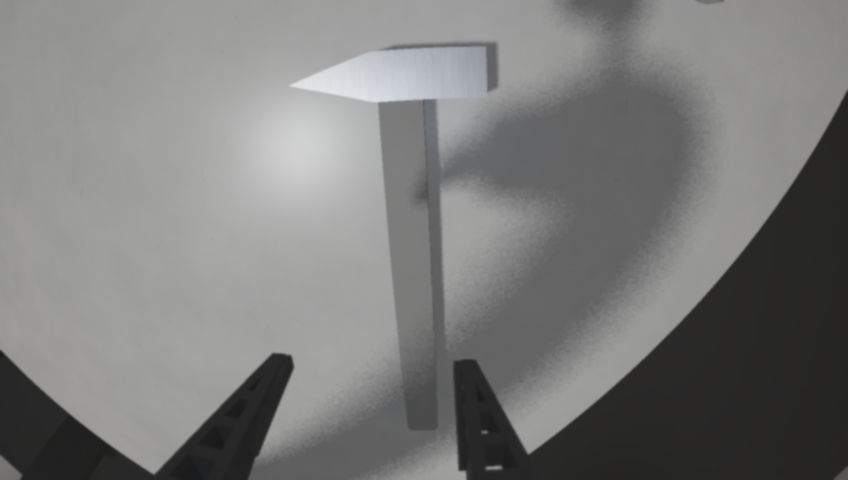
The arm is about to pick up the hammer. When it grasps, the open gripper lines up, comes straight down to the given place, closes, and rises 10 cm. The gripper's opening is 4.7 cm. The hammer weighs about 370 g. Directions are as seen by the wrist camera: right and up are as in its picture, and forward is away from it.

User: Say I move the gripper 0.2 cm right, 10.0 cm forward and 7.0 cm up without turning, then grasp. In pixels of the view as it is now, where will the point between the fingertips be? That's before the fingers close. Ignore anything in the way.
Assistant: (399, 175)

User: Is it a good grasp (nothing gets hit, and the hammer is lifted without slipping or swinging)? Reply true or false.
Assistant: true
